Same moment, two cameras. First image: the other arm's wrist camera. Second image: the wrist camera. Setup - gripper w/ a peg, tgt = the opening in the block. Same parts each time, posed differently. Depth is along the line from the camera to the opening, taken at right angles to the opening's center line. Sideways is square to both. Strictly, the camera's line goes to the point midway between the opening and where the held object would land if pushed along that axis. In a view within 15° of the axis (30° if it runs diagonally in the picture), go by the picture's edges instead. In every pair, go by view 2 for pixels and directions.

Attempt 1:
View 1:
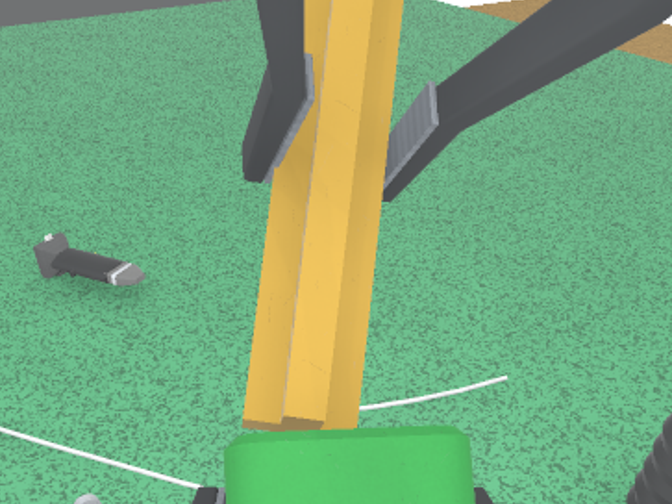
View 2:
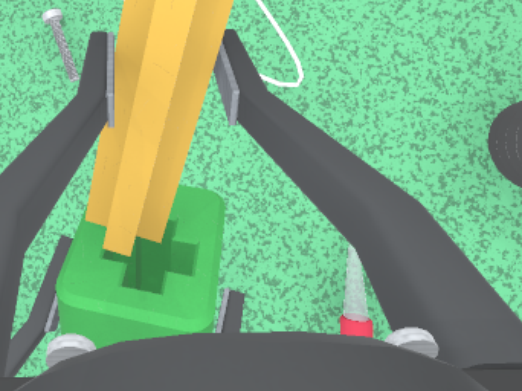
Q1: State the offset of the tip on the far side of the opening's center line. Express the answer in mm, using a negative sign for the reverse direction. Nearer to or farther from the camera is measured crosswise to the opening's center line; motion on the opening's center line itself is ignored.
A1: 6.8
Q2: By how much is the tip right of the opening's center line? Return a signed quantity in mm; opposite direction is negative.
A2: -8.0
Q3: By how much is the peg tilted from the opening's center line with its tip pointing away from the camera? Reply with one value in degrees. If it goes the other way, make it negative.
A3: 2.5
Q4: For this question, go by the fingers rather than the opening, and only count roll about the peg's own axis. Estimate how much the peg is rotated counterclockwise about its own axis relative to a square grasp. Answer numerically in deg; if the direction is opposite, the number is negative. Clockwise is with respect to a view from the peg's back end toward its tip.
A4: -14.1
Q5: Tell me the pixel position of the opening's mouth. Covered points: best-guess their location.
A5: (150, 249)

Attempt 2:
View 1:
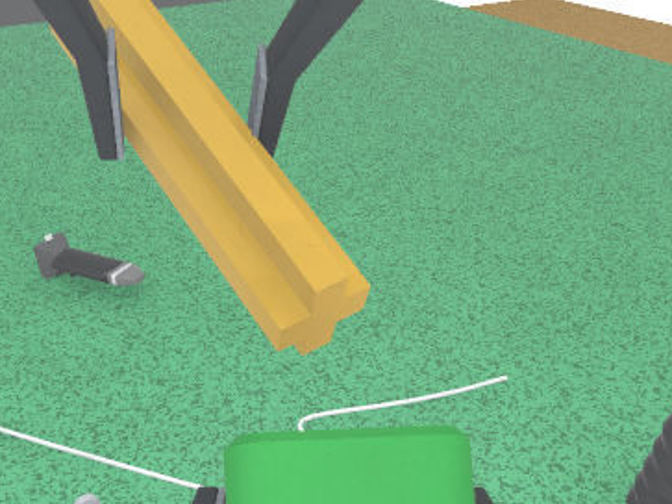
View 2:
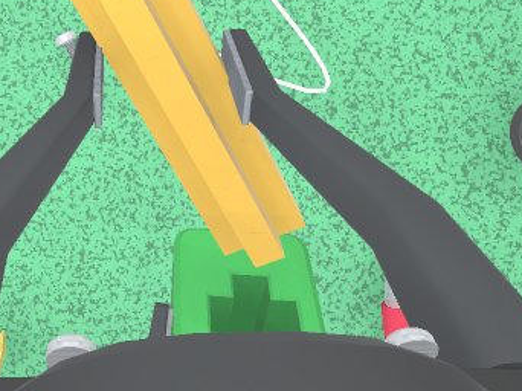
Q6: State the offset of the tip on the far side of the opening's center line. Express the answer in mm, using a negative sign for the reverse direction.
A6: 8.2
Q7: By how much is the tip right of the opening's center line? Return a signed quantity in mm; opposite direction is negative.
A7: -3.5
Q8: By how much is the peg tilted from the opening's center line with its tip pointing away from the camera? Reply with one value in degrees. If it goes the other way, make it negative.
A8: -2.7
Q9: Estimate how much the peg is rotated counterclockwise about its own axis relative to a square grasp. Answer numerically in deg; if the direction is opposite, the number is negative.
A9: -3.9
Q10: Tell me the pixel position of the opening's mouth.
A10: (254, 314)

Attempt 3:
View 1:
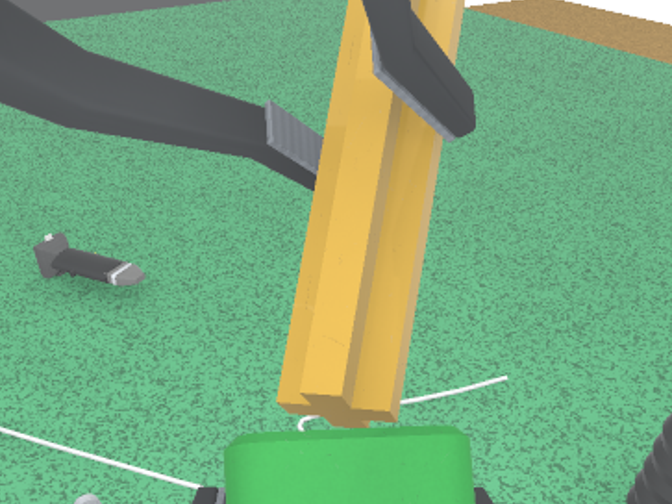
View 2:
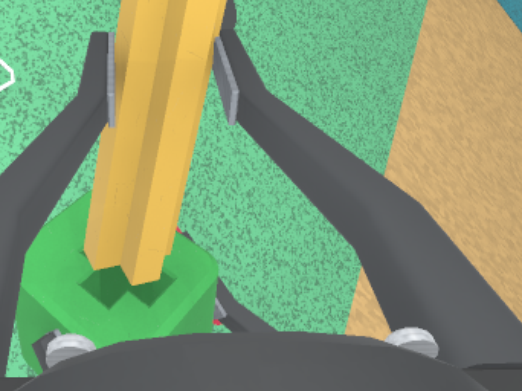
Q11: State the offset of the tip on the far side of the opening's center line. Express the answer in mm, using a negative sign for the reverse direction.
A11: -2.0
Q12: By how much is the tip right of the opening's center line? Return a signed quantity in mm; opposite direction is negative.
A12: 0.5
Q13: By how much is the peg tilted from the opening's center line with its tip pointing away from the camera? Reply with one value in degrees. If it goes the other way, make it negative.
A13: -9.6
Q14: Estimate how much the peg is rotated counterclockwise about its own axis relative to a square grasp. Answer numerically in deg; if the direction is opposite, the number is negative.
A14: 23.5
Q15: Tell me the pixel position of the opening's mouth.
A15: (126, 263)

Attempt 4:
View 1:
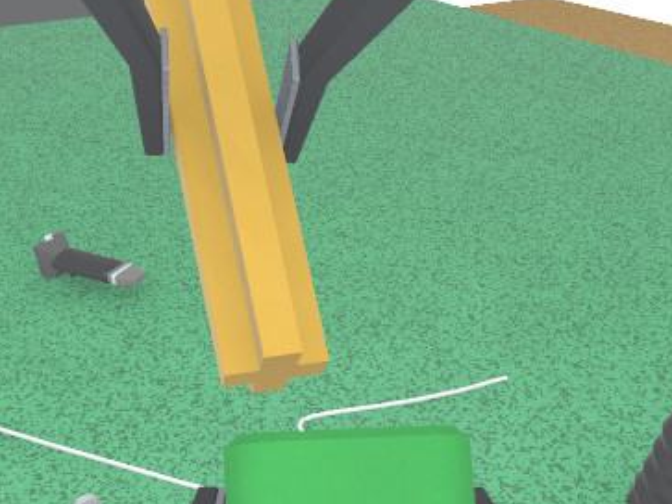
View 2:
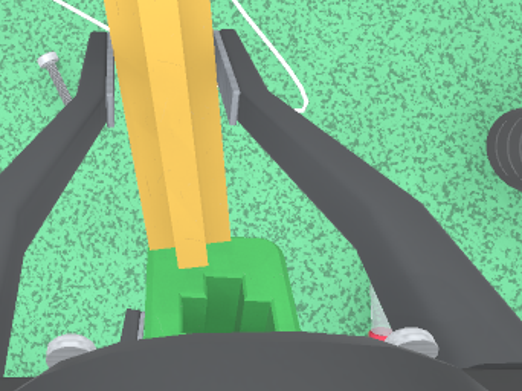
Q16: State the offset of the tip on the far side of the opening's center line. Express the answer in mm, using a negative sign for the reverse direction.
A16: 10.7
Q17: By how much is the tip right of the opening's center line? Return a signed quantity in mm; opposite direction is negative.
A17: -14.7
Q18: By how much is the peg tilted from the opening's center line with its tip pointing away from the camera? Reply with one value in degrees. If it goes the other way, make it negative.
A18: -0.8
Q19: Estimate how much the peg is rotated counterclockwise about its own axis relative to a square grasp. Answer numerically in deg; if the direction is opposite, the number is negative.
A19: -0.2
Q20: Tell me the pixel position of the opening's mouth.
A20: (227, 314)
